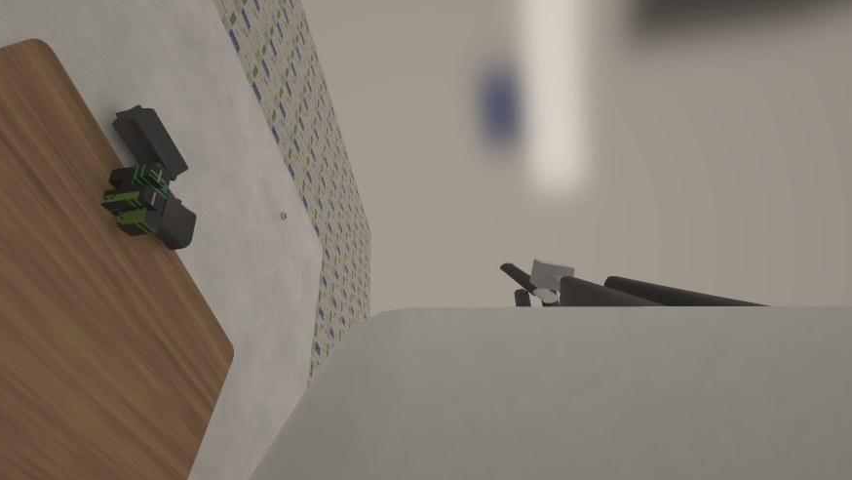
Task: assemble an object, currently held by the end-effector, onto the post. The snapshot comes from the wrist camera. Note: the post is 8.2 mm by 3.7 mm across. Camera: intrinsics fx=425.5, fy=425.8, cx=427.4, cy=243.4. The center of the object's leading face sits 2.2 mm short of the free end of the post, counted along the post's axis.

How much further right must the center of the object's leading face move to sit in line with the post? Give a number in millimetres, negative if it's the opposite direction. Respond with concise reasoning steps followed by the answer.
Leading end at (547, 273), post at (551, 299)
Gap along the axis ≈ 2.2 mm
Pushed straight on, it lands at (546, 272)
Its miss has a component of 5.3 px left
Scale that way ≈ 2.03 px/mm
Offset = 5.3 / 2.03 = 2.6 mm
Final answer: 2.6
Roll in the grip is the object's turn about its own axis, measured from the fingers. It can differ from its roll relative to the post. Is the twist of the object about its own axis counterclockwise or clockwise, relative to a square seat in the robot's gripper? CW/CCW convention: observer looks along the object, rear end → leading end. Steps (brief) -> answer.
Across its leading end, its midline runs from (545, 284) to (550, 261)
Square in the fingers, that would run from (547, 284) to (548, 261)
So it's rolled about 10° clockwise
Final answer: Clockwise
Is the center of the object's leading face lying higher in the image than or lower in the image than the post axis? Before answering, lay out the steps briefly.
Leading end at (547, 273), post at (551, 299)
Gap along the axis ≈ 2.2 mm
Pushed straight on, it lands at (546, 272)
Its miss has a component of 26.8 px toward the top of the picture
Scale that way ≈ 2.02 px/mm
Offset = 26.8 / 2.02 = 13.3 mm
Final answer: Higher
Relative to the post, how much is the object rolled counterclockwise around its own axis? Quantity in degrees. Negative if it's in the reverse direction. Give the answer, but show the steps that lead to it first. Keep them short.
Across its leading end, its midline runs from (545, 284) to (550, 261)
Matched to the post, that would run from (549, 284) to (545, 261)
So it's rolled about 20° clockwise
Final answer: -20
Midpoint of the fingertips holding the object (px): (588, 299)
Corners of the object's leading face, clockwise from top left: (533, 258), (566, 263), (561, 287), (529, 282)
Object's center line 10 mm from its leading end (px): (554, 277)
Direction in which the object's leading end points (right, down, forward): [-0.03, -0.12, 0.99]
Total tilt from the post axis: 3°
